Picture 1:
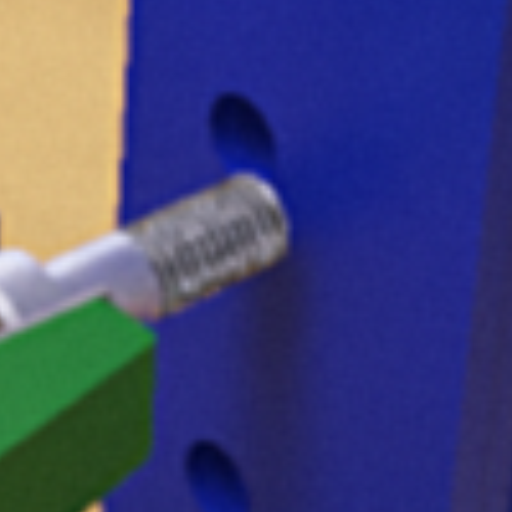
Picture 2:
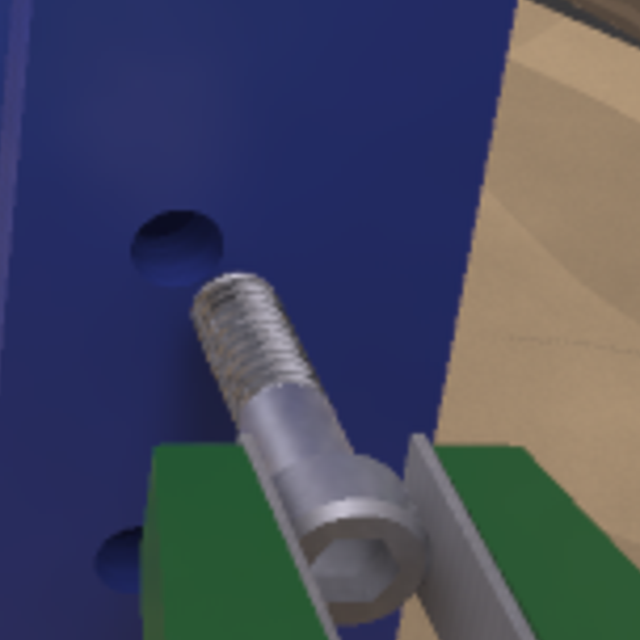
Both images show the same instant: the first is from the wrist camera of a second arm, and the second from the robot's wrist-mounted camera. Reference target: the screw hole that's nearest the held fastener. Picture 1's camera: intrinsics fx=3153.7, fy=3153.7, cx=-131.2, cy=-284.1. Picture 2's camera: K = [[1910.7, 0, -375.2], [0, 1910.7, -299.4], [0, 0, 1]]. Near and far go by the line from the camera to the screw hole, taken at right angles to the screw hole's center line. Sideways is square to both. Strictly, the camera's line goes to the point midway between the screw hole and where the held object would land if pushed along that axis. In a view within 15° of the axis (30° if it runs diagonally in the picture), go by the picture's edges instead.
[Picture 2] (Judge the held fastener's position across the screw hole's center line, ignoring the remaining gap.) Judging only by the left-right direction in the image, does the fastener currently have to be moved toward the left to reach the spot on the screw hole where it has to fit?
Yes

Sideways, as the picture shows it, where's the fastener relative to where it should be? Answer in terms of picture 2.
Too far right

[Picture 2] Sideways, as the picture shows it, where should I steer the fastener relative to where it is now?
Further left

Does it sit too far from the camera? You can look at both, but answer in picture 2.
Yes.
